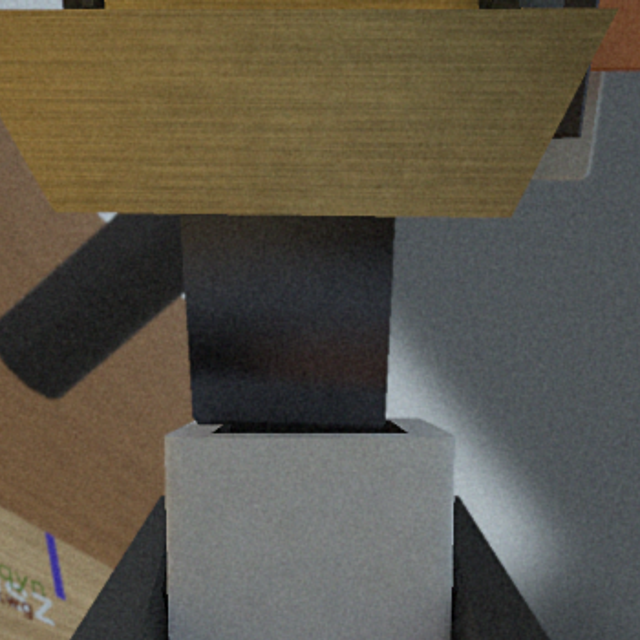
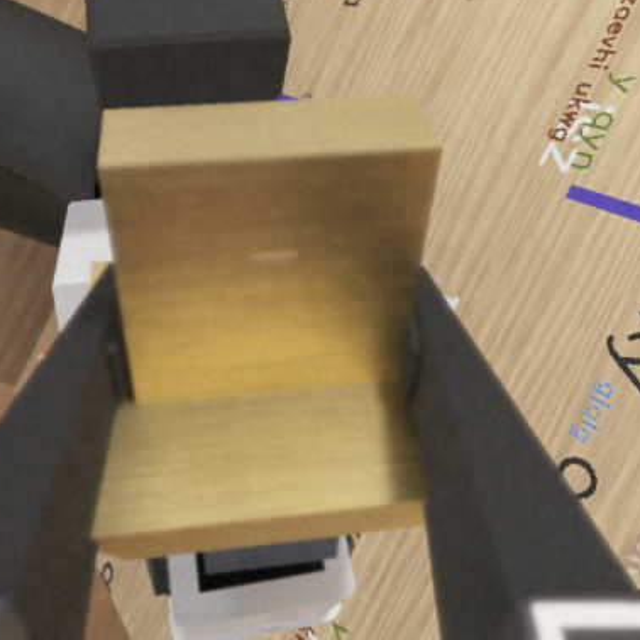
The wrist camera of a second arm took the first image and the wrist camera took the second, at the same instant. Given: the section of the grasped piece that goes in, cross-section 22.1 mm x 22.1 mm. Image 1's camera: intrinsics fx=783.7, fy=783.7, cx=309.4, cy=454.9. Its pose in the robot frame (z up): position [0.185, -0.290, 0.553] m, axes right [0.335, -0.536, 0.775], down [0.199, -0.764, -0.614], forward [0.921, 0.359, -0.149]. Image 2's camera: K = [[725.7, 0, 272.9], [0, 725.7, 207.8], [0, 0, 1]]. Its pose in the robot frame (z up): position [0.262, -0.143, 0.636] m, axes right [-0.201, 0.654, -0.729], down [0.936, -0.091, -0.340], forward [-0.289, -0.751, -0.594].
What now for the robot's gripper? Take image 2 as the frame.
Swing the grasped piece's rear end 3.2 deg right and 17.4 deg down in the image, pivoting on its tip. Twist it 3.3 deg counterclockwise, as seen from its rear end. Move the grasped piece 1.8 mm left. Then guide it straight in.

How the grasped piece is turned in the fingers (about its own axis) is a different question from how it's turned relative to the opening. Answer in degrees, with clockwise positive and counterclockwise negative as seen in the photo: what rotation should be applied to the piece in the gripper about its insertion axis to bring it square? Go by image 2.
+7.1°

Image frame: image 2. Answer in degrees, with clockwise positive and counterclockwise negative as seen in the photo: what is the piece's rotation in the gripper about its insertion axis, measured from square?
-7.1°
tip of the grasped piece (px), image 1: [295, 395]
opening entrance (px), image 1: [309, 425]
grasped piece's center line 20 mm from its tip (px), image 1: [295, 234]
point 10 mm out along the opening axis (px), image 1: [309, 347]
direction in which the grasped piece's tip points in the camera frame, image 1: [0.00, 0.91, 0.41]
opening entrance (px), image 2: [253, 514]
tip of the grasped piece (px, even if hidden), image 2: [264, 507]
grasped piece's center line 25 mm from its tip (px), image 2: [265, 424]
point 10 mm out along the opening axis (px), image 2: [256, 502]
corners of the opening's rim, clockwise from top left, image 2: [185, 461], [301, 444], [325, 570], [198, 593]
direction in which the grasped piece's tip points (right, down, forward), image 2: [-0.01, 0.79, 0.62]
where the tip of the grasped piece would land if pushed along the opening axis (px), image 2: [262, 512]
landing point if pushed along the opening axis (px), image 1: [295, 425]

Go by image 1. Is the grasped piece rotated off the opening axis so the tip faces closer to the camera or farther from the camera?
farther

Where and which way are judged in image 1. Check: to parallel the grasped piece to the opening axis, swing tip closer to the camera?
yes
